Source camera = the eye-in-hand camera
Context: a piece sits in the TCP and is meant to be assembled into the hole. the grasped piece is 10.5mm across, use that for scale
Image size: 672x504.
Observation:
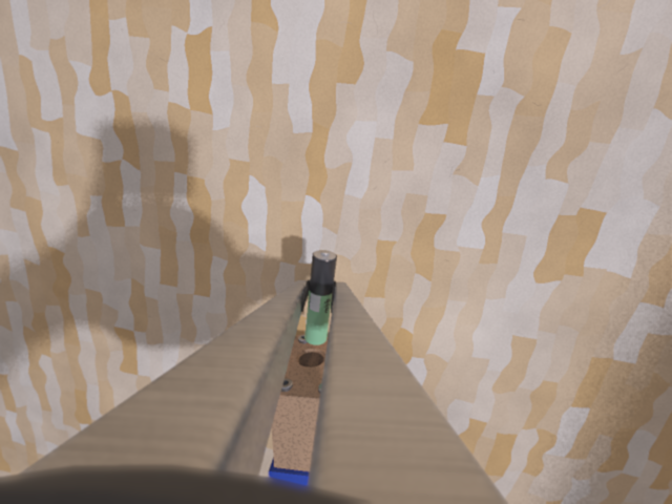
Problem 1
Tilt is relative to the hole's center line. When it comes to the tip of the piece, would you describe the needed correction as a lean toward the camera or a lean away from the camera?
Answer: Toward
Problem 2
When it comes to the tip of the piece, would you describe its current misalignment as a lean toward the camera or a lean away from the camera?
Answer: Away
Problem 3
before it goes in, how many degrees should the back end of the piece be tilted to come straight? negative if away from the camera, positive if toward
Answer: -9°
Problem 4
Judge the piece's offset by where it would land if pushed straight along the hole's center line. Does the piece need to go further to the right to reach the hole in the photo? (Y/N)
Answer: N
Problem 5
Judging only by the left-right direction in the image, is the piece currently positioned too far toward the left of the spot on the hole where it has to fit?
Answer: No
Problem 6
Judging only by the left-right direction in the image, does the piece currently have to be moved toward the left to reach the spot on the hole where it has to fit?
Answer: Yes
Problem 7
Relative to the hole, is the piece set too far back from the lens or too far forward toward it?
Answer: Too far forward toward the lens, 4 mm.
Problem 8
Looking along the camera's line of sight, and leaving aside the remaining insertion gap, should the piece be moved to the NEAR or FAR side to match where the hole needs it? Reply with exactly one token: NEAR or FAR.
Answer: FAR
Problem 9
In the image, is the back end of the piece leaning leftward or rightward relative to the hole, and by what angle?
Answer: Rightward, 6°
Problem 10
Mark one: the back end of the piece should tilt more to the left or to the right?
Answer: left
